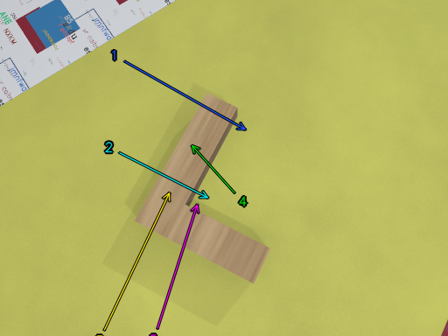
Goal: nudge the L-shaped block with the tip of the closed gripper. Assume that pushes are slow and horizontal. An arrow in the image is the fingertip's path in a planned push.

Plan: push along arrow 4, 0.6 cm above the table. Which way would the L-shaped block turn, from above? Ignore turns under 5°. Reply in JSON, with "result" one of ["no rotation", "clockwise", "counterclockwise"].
{"result": "counterclockwise"}
